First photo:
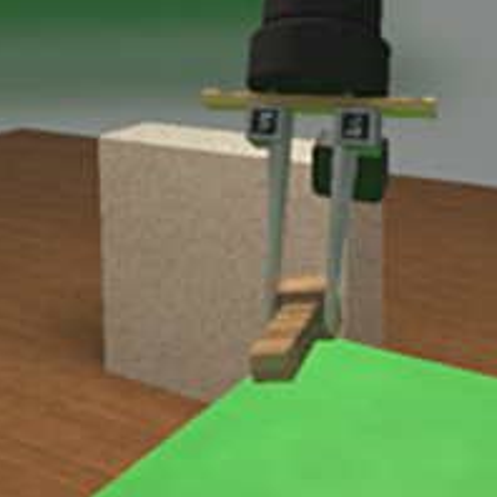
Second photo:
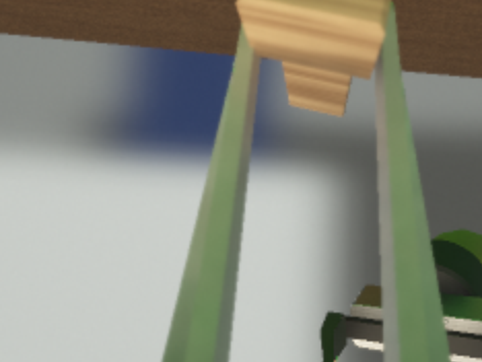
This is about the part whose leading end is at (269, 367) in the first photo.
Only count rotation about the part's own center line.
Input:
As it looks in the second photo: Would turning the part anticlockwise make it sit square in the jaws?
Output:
yes
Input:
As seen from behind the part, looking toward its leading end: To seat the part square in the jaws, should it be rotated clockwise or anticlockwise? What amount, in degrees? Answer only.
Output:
anticlockwise, 11 degrees
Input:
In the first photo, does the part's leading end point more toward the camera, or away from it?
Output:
toward
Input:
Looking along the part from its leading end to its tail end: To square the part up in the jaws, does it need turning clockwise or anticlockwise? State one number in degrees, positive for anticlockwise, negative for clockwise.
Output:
-11
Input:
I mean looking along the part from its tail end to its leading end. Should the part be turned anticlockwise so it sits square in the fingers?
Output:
yes
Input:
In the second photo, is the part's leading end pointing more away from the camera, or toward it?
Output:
away
